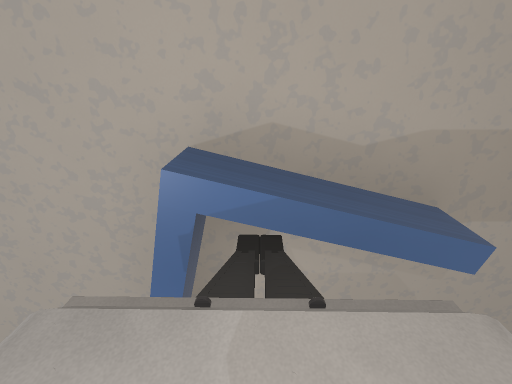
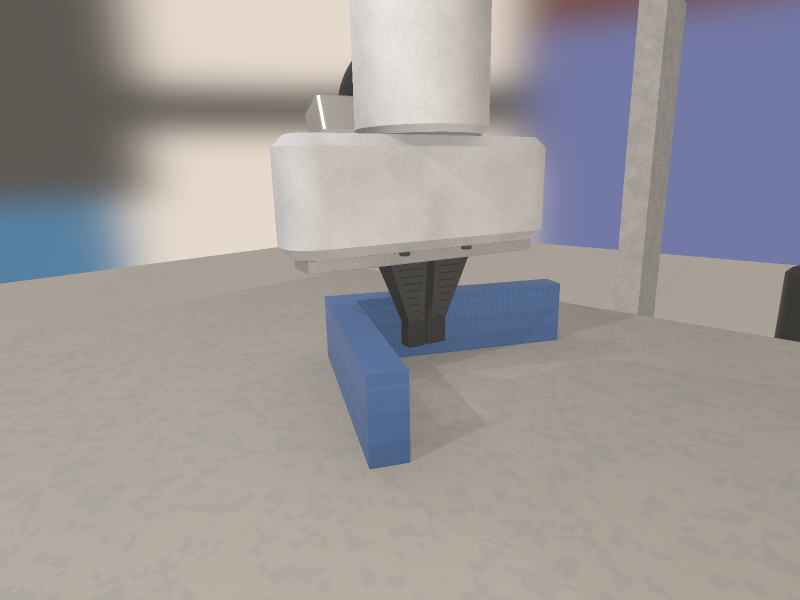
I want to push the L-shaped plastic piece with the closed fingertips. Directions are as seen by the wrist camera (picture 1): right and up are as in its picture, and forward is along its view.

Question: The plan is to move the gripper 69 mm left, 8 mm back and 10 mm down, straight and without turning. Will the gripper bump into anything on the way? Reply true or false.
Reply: true

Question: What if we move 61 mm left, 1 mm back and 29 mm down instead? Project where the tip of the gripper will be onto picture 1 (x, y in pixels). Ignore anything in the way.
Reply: [138, 299]

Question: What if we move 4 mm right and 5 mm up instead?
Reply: [267, 232]

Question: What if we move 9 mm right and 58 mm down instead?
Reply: [278, 355]

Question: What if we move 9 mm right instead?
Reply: [278, 241]
